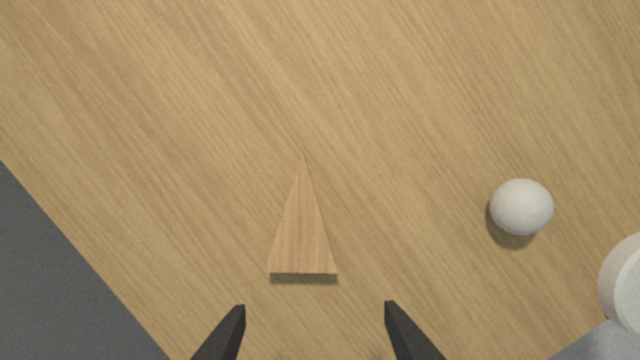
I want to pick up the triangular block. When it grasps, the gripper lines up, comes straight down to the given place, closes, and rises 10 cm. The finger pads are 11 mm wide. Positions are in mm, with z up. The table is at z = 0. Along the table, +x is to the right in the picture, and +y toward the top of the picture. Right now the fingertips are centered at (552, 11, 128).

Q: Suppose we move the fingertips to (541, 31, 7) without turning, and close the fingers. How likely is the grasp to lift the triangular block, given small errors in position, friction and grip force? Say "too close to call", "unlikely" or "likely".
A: likely
